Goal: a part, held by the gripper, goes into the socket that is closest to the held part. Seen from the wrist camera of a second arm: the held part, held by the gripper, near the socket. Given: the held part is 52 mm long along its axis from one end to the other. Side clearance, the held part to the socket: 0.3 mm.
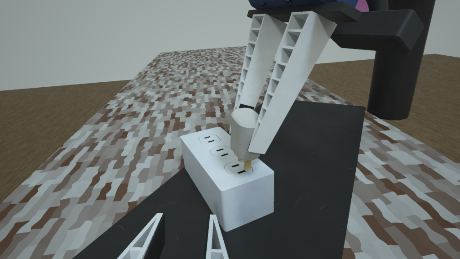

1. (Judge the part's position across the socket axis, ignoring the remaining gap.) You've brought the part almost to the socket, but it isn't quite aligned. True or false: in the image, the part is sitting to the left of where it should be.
False
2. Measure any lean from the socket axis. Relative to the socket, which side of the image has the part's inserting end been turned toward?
Left
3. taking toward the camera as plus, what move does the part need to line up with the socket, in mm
-5.4 mm
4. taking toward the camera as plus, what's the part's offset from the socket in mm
+5.4 mm
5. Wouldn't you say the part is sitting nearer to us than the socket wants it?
Yes
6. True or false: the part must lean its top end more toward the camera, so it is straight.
False
